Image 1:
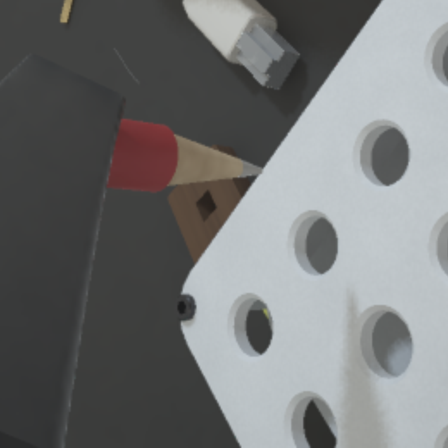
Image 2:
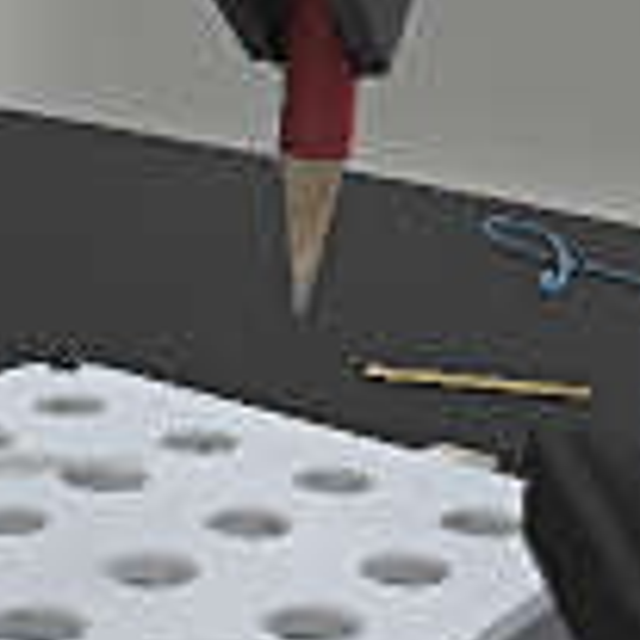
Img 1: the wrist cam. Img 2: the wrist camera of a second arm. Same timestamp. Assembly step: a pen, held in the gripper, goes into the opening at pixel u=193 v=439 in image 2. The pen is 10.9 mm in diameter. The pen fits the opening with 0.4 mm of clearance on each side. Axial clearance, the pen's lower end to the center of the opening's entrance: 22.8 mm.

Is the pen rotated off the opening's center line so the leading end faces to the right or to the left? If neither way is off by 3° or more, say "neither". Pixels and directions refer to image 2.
neither

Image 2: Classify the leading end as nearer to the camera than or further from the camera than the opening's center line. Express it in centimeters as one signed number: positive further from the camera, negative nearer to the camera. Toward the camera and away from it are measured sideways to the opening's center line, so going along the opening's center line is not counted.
-0.4

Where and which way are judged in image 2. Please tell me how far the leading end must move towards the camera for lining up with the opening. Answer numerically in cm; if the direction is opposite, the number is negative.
-0.4
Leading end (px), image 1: (260, 171)
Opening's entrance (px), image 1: (312, 245)
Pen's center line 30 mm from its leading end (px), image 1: (128, 154)
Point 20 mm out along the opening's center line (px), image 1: (241, 241)
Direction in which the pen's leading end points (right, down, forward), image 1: [0.73, 0.20, 0.66]
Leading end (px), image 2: (298, 312)
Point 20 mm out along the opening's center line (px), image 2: (204, 315)
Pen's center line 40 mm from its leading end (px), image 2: (323, 47)
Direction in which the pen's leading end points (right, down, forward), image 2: [-0.06, 0.96, 0.27]
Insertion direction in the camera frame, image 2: [-0.06, 0.96, 0.27]
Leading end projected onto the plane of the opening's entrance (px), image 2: (283, 456)
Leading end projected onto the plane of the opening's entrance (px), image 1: (341, 181)
